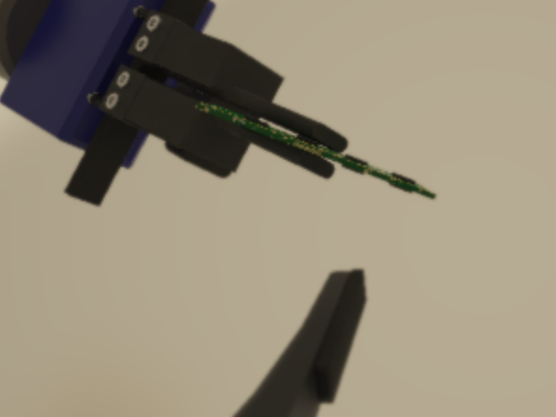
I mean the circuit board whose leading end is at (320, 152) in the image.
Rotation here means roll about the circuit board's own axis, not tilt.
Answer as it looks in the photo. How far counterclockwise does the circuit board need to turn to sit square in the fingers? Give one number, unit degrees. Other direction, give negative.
-6
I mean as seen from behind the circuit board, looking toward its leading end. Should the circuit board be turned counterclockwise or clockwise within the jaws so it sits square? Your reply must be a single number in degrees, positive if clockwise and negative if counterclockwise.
-6
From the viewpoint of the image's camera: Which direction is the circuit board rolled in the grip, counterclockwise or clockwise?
Counterclockwise
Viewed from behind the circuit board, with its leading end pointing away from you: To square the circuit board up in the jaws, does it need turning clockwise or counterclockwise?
Counterclockwise
